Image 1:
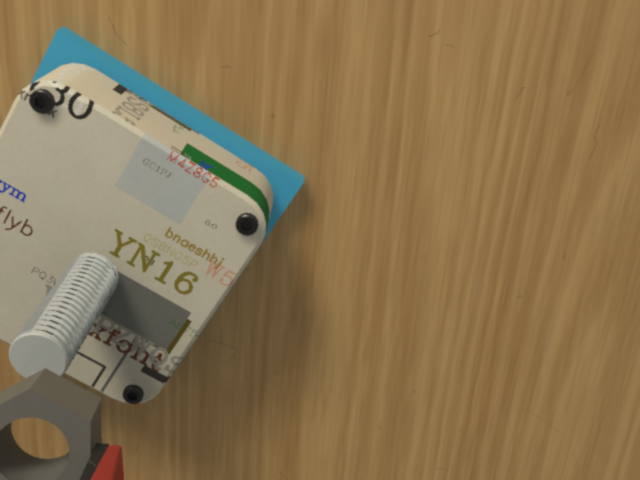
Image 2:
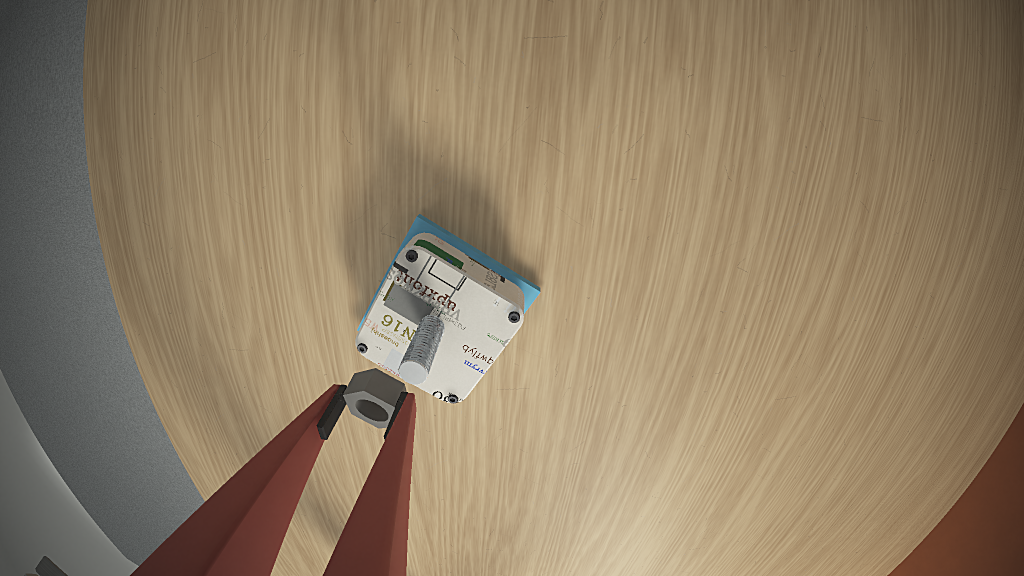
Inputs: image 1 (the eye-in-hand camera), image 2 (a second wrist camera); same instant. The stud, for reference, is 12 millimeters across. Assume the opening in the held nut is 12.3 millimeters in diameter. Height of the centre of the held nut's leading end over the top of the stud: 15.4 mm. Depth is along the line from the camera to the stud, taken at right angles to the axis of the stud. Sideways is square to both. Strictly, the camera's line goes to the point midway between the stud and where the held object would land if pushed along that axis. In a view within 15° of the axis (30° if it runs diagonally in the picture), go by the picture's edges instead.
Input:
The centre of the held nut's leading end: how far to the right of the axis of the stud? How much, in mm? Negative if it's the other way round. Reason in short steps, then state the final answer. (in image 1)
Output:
Leading end at [46, 426], stud at [37, 359]
Gap along the axis ≈ 15.4 mm
Pushed straight on, it lands at [74, 377]
Its miss has a component of 41.3 px right
Scale that way ≈ 5.23 px/mm
Offset = 41.3 / 5.23 = 7.9 mm
So: 7.9
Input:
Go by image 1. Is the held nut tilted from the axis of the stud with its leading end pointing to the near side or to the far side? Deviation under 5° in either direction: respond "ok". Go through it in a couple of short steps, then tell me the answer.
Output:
Leading end at [46, 426]
10 mm back along its center line: [31, 451]
If it were straight, that would be at [25, 464]
The difference has a component of 12.4 px to the near side
At about 4.65 px/mm, that's 12.4 / 4.65 = 2.7 mm
Its rear end leans asin(2.7 / 10) = 16° that way, so its leading end points to the far side
So: far side
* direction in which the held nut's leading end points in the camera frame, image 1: [-0.09, -0.18, 0.98]
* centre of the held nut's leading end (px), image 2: [382, 387]
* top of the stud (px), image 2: [412, 373]
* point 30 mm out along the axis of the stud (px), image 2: [391, 426]
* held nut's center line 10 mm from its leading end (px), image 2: [371, 410]
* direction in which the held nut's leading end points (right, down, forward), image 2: [0.16, -0.61, 0.78]
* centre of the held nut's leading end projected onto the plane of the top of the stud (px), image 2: [394, 363]
